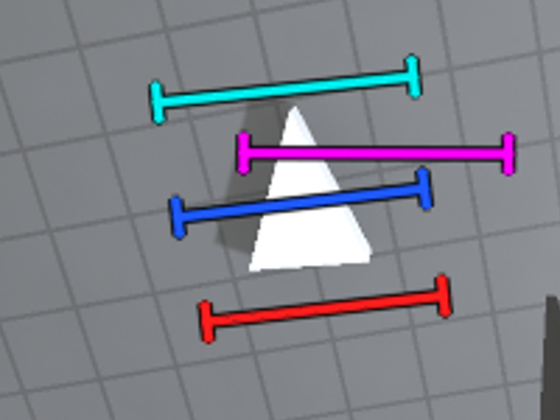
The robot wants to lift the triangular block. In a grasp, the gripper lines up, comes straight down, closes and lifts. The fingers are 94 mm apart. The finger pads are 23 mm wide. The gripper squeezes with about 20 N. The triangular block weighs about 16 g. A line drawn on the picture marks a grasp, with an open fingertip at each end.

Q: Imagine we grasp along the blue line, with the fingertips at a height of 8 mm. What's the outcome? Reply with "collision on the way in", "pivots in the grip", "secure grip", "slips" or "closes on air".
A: secure grip
